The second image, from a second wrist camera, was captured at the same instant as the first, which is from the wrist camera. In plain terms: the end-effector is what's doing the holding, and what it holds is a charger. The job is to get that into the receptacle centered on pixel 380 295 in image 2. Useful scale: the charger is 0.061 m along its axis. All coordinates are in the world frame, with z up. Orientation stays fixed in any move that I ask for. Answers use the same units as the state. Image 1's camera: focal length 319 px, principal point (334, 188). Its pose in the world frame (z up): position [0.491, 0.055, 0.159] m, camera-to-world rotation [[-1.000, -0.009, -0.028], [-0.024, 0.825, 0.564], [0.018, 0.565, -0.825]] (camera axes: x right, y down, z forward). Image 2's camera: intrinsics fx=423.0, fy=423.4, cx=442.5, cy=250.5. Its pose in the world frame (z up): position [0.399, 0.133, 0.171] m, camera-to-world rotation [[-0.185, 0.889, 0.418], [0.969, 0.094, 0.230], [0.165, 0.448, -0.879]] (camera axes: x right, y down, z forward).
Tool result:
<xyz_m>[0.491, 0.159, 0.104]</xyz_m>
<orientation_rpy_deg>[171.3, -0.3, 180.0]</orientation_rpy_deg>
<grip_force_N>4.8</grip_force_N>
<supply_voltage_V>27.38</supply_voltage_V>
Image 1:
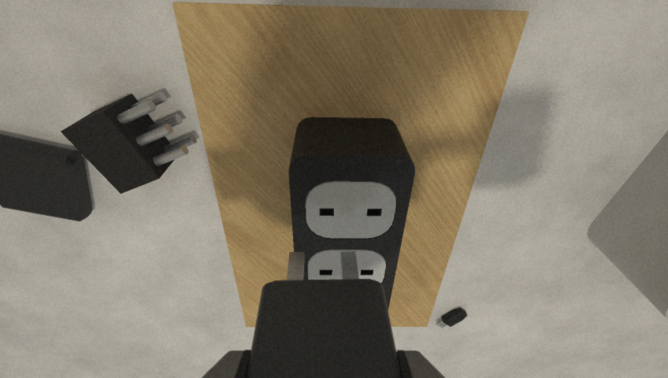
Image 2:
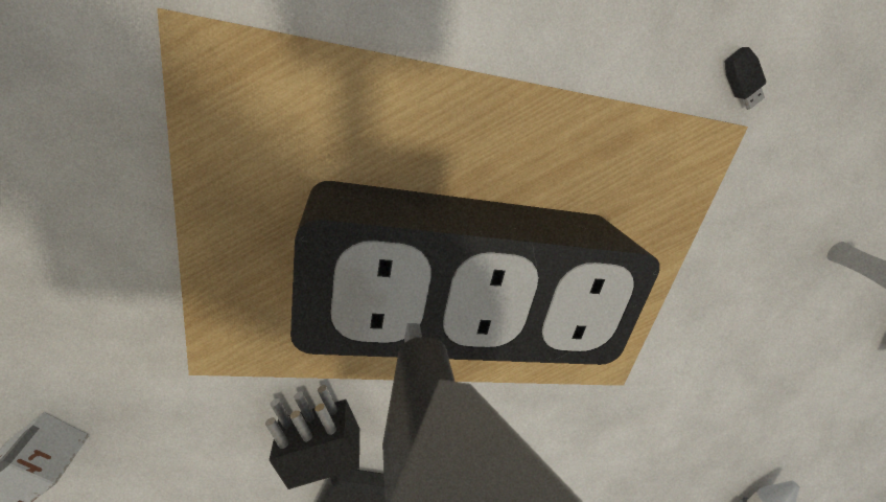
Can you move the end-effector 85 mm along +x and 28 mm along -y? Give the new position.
[0.576, 0.131, 0.104]

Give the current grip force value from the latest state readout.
4.8 N
